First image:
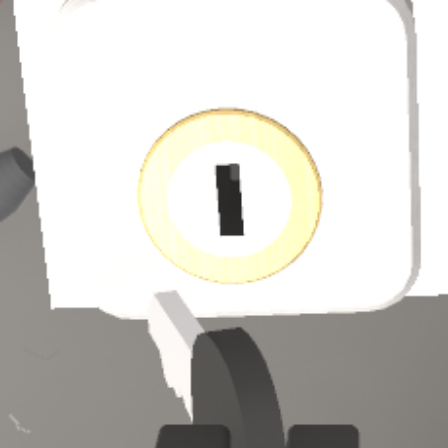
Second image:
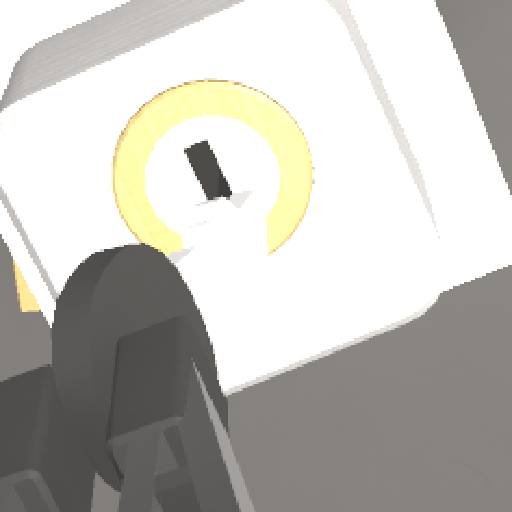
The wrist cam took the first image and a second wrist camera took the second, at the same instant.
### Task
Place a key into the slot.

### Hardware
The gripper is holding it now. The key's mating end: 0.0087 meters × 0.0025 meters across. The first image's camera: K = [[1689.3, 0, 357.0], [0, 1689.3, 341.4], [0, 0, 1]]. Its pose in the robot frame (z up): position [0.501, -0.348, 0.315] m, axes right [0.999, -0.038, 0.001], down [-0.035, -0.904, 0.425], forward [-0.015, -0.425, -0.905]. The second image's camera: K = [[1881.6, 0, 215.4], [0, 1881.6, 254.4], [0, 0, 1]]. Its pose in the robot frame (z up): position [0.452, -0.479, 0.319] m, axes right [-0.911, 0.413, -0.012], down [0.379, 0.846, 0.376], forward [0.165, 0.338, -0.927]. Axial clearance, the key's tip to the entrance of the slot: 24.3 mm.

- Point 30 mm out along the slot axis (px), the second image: (207, 288)

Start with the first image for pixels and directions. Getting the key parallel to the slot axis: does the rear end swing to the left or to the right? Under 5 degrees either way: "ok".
Left

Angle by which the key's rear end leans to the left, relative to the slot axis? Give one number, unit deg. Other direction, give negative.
-19

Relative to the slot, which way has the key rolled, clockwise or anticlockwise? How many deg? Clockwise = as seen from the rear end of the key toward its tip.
2 degrees clockwise
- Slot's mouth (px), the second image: (212, 179)

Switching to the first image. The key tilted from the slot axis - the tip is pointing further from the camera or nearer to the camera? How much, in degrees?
6 degrees further

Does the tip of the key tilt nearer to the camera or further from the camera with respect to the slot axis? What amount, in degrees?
6 degrees further
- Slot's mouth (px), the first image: (229, 200)
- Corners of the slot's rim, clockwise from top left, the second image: (182, 149), (206, 138), (241, 210), (217, 220)
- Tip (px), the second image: (249, 203)
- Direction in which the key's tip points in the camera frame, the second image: [0.32, -0.48, 0.81]
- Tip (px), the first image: (159, 319)
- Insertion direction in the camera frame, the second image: [0.01, -0.38, 0.93]
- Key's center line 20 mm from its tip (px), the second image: (178, 309)
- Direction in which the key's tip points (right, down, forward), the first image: [-0.34, -0.39, 0.86]
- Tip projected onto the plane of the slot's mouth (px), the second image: (247, 123)

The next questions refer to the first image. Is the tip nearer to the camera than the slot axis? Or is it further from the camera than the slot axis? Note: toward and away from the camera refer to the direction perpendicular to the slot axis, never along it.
Further

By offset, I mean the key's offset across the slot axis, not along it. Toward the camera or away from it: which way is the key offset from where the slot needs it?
Away
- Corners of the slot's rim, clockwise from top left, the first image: (214, 164), (239, 163), (244, 235), (220, 236)
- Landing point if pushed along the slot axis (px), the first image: (180, 235)

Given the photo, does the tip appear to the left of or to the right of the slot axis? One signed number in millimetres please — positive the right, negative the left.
-4.7

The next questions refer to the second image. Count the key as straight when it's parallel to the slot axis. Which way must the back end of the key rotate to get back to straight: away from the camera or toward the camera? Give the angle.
Toward the camera, 9°

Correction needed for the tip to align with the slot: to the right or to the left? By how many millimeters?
3.8 mm left

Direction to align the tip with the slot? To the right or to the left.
Left
